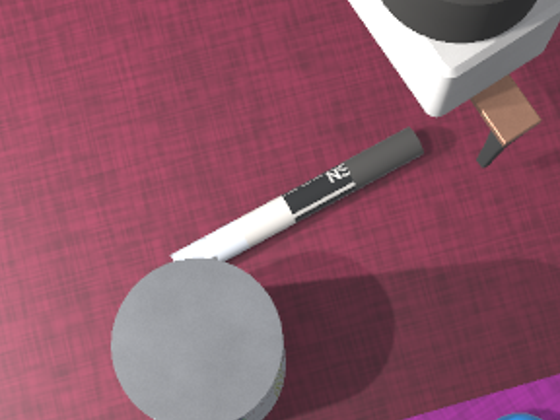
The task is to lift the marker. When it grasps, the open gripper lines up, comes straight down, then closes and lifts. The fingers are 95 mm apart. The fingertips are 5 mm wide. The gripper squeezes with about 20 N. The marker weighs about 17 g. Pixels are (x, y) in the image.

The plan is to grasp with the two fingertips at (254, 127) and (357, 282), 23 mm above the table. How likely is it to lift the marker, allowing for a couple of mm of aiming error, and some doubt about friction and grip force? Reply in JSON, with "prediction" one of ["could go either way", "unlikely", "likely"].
{"prediction": "unlikely"}
